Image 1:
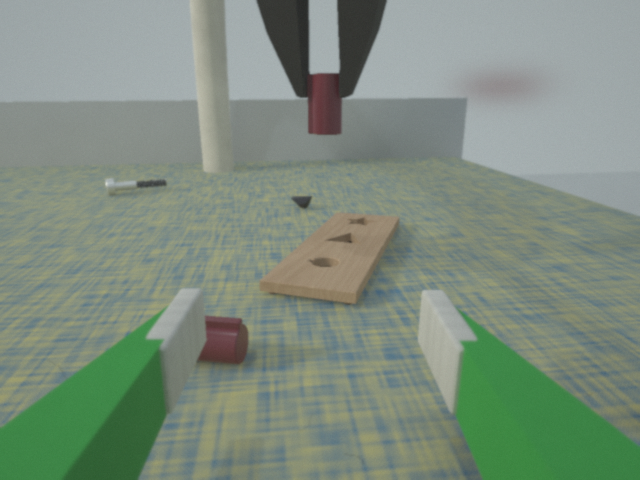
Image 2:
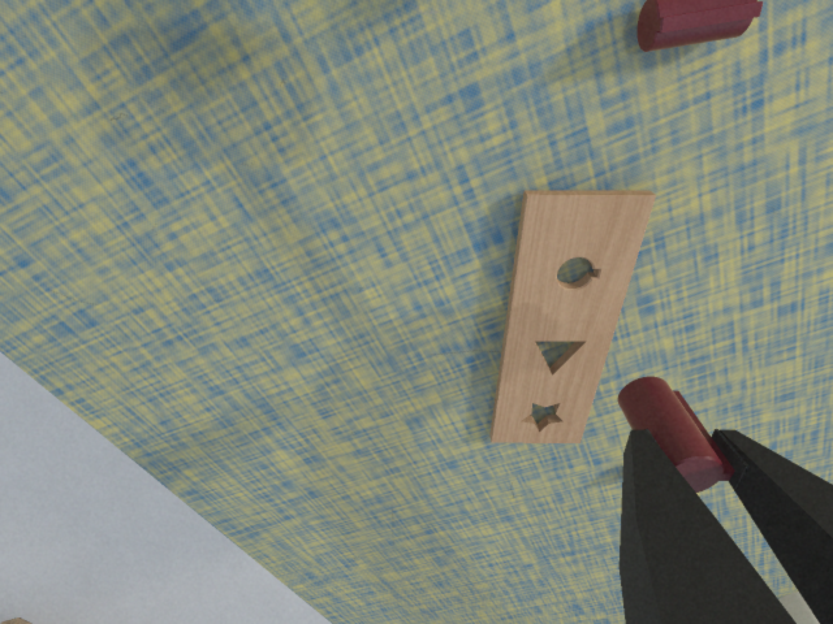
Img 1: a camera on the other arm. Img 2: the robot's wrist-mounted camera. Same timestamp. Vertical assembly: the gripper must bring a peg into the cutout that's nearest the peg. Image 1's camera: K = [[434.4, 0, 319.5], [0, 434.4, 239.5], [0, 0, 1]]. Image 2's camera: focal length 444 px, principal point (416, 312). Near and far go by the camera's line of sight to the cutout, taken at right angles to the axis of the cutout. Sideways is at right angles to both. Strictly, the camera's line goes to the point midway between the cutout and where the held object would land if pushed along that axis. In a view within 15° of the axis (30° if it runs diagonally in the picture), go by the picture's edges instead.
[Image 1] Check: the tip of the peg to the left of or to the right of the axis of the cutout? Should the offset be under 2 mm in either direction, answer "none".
none
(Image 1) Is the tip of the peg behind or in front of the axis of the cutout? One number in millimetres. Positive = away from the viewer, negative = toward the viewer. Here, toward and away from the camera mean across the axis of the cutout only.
3.5
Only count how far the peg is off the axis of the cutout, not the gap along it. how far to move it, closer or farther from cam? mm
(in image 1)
closer, 3.5 mm
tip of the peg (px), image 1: (327, 134)
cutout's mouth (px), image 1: (325, 261)
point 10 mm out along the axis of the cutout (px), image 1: (325, 246)
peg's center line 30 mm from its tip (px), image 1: (327, 77)
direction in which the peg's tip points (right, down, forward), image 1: [0.00, 0.95, 0.31]
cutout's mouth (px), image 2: (575, 274)
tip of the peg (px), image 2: (642, 393)
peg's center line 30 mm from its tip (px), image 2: (688, 471)
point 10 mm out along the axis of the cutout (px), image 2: (582, 284)
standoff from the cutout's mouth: 76.4 mm
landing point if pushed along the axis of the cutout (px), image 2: (573, 281)
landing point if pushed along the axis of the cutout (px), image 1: (327, 259)
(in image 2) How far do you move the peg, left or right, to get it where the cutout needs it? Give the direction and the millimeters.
2.4 mm right
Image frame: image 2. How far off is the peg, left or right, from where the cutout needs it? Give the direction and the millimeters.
2.4 mm left
